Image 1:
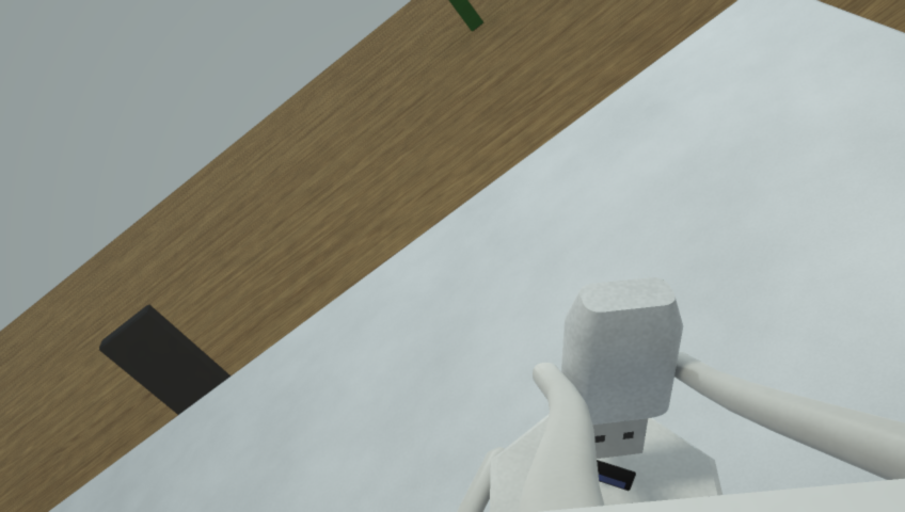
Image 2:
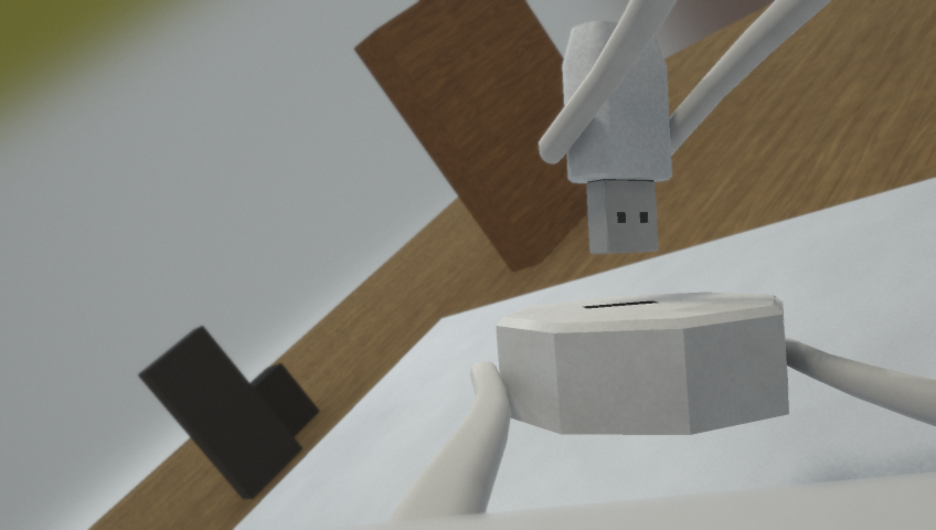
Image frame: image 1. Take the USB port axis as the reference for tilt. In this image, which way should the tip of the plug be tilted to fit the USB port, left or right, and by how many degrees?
Right, 2 degrees
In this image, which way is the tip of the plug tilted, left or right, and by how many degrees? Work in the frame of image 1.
Left, 2 degrees
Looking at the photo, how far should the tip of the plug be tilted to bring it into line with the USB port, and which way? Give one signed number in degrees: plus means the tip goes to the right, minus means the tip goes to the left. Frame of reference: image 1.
2°
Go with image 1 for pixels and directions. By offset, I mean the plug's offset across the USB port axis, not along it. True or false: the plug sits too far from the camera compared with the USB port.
False
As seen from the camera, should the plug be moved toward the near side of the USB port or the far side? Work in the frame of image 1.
far
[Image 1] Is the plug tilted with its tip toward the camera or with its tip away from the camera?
It's tilted 2° with its tip toward the camera.
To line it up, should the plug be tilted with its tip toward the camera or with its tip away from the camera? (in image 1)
Tilt it 2° with its tip away from the camera.
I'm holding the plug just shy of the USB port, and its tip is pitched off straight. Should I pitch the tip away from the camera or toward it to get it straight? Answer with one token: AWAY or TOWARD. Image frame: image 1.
AWAY
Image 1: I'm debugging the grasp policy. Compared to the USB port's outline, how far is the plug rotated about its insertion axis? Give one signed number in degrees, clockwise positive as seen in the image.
-33°
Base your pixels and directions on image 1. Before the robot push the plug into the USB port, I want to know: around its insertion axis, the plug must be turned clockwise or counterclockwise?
Clockwise
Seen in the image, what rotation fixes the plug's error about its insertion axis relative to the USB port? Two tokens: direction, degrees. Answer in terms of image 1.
clockwise 33
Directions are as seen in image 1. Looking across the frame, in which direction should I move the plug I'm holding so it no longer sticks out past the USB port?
To the left.
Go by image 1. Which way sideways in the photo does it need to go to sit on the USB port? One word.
left
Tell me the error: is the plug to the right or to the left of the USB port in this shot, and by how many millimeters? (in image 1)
To the right, 1 millimeter
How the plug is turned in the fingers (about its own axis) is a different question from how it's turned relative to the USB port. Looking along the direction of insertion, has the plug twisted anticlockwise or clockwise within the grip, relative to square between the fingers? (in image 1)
anticlockwise
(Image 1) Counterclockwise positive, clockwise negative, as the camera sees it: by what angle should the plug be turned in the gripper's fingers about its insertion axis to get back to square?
-2°
